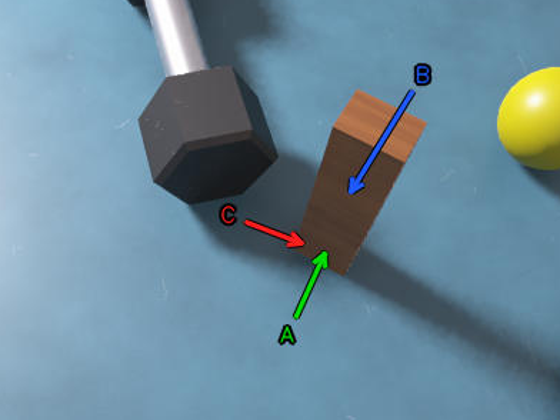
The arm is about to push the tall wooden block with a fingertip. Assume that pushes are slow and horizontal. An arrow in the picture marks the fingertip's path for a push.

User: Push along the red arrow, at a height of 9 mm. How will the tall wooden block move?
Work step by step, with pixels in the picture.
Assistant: The push goes from [246, 222] to [301, 243].
In the picture, it goes mostly right.
The center of mass is at [349, 196]. Projected to the push's height, it's at [331, 239].
The push's line passes below the center of mass.
Pushing right, below the center of mass, turns it counterclockwise.
Answer: It slides, and turns counterclockwise by about 20° (seen from above).
